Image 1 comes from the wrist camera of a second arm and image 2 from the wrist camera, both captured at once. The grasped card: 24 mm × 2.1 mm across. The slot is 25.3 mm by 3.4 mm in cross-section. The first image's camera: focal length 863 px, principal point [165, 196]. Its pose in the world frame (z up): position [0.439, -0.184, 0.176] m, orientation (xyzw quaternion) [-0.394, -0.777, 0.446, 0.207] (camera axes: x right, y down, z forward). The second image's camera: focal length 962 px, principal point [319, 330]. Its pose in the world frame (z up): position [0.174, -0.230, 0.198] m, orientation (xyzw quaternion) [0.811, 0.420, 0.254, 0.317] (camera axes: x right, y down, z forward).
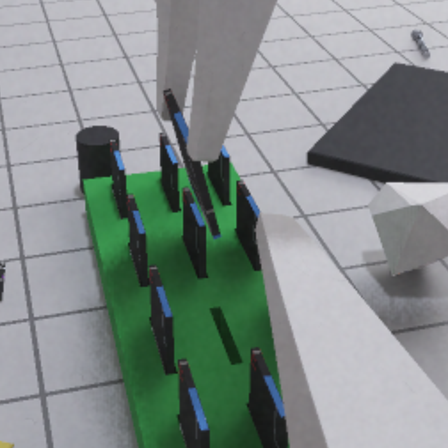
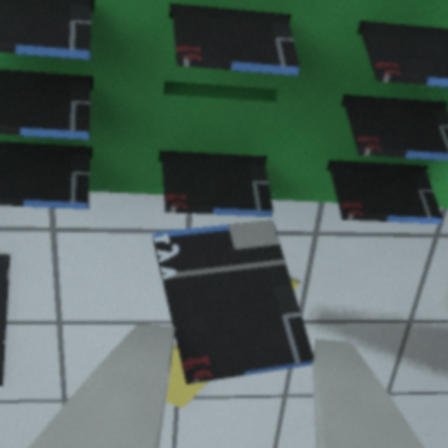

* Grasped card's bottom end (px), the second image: [213, 228]
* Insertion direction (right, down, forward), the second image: [-0.15, -0.73, 0.67]
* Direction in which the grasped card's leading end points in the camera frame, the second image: [-0.26, -0.86, 0.43]
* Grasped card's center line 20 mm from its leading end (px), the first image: [189, 153]
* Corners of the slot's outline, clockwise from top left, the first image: [209, 308], [220, 306], [243, 363], [231, 364]
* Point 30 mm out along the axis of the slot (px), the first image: [226, 248]
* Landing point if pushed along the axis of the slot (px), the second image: [200, 109]
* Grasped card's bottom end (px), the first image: [204, 208]
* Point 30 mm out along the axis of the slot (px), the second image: [233, 176]
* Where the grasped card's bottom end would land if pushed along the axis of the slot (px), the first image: [205, 327]
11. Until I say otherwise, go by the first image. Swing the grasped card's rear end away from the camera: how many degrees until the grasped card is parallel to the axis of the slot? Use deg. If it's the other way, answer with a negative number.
+13
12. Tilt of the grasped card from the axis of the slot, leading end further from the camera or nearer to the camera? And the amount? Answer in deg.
13° further
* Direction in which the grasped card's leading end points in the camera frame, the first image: [0.23, 0.70, 0.67]
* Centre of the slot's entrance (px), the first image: [225, 334]
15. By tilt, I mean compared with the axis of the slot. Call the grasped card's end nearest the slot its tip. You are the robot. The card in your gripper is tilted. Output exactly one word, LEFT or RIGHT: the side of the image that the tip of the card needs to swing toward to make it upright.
LEFT
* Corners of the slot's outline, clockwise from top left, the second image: [164, 80], [278, 89], [276, 102], [163, 94]
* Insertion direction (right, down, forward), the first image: [0.03, 0.86, 0.52]
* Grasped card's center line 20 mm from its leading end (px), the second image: [236, 316]
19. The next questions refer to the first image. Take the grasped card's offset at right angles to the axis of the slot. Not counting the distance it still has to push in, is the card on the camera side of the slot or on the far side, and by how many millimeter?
On the far side, 3.0 mm.
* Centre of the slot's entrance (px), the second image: [221, 91]
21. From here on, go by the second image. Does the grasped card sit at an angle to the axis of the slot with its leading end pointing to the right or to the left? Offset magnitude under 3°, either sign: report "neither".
Left
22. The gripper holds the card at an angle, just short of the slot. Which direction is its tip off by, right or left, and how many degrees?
Left, 7 degrees
